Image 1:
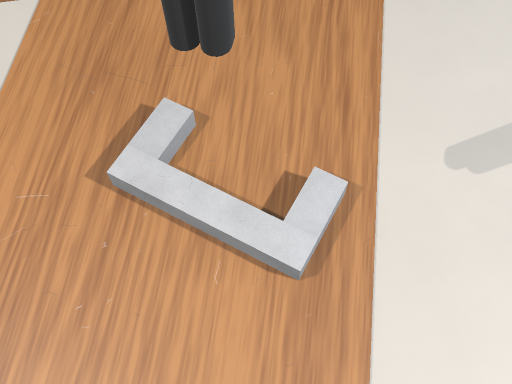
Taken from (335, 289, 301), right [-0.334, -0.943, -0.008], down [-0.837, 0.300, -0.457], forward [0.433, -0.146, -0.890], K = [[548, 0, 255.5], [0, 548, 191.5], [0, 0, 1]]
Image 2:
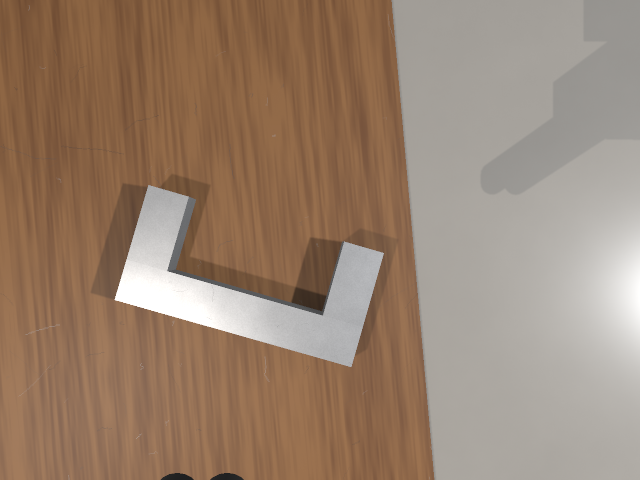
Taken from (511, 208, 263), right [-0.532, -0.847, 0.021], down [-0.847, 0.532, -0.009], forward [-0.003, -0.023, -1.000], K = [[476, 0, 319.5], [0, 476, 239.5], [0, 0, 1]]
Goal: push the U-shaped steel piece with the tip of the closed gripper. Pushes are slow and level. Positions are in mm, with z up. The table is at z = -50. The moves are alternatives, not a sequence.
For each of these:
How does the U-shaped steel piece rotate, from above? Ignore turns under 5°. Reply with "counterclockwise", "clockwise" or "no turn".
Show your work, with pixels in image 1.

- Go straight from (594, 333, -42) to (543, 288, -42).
Center of mass: (220, 194)
Path: (88, 128) to (164, 166)
The line of the push goes through the center of mass.
That leaves almost no lever to turn it.
Answer: no turn

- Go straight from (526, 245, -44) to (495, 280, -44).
Center of mass: (220, 194)
Path: (227, 170) to (194, 221)
Looking along the push, its line passes 6 mm right of the center of mass.
Pushing on the right turns it counterclockwise.
Answer: counterclockwise

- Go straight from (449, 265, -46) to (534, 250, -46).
Center of mass: (220, 194)
Path: (235, 276) to (217, 164)
Looking along the push, its line passes 2 mm right of the center of mass.
The fingertip meets that side 38° from head-on, so it slides along it, and the force ends up right of the center of mass.
That turns it counterclockwise.
Answer: counterclockwise

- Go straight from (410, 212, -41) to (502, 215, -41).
Center of mass: (220, 194)
Path: (333, 302) to (278, 183)
Looking along the push, its line passes 41 mm right of the center of mass.
Pushing on the right turns it counterclockwise.
Answer: counterclockwise

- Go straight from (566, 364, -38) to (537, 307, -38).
Center of mass: (220, 194)
Path: (51, 169) to (139, 179)
Looking along the push, its line passes 3 mm left of the center of mass.
That leaves almost no lever to turn it.
Answer: no turn
